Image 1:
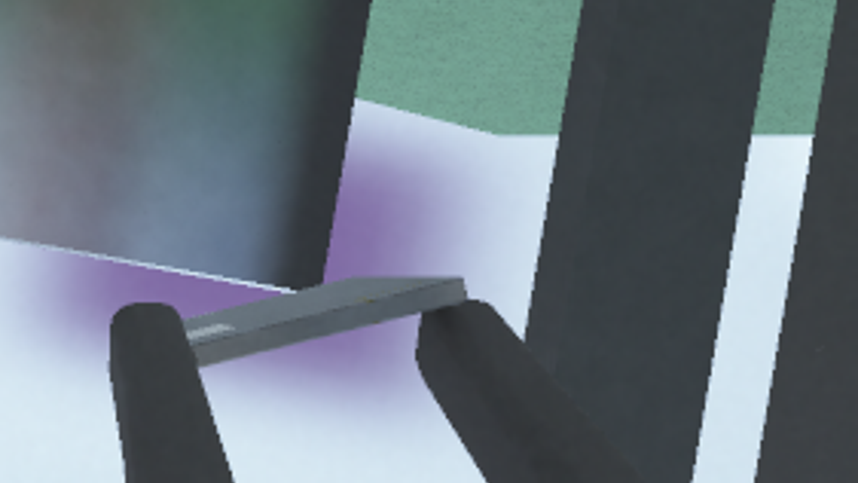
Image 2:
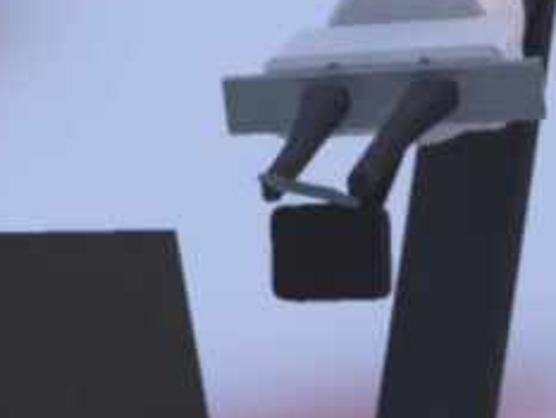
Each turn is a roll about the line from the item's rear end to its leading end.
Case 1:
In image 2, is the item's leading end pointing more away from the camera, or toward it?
Toward
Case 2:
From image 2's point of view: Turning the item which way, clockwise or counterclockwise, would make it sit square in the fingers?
Counterclockwise
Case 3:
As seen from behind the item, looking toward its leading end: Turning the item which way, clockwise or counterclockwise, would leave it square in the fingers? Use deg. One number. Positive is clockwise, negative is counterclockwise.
13
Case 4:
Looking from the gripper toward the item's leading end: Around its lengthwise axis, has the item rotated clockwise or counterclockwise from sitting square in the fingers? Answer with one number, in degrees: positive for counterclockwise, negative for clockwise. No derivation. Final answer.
13
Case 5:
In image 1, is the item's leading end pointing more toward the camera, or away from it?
Away
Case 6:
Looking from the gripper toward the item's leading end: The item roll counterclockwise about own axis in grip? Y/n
Yes
